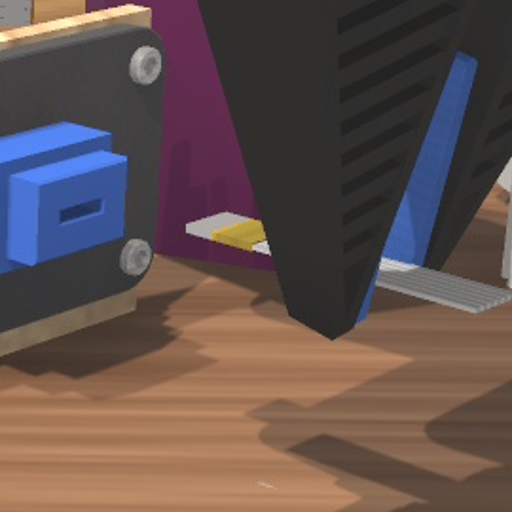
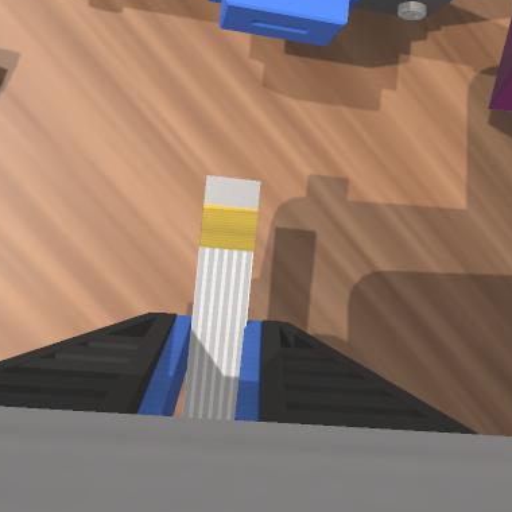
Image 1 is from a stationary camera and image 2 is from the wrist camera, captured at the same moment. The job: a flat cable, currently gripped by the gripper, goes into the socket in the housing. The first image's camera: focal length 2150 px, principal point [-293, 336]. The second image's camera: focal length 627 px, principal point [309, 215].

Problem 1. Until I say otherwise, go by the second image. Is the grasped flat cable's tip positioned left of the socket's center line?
Yes

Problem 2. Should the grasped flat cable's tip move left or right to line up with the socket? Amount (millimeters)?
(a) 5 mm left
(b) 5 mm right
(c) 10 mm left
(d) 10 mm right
b

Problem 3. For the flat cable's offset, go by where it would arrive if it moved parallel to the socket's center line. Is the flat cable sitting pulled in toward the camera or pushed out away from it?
Pulled in toward the camera, 6 mm.

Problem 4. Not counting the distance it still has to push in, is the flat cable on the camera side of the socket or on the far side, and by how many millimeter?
On the camera side, 6 mm.
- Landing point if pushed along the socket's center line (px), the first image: [55, 180]
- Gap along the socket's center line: 25 mm
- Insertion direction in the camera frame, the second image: [0.09, -0.99, 0.06]
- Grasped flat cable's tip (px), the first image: [205, 221]
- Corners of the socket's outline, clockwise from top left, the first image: [61, 211], [103, 199], [102, 211], [60, 224]

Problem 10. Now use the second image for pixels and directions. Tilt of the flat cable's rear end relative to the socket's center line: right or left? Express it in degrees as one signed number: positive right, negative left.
0

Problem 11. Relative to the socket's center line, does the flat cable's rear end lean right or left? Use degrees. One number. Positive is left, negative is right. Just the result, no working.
0
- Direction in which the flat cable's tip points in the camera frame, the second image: [0.09, -0.99, 0.06]

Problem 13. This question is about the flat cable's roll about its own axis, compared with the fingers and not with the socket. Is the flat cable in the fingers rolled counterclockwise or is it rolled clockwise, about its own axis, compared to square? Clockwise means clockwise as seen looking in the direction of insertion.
Clockwise
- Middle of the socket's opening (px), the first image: [82, 211]
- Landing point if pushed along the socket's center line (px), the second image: [250, 8]
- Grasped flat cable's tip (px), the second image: [233, 178]
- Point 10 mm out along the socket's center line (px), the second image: [274, 90]
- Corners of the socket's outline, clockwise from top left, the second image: [254, 20], [307, 29], [305, 33], [253, 24]
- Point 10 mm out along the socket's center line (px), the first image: [140, 228]
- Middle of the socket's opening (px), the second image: [280, 27]
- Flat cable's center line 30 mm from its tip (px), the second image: [212, 393]
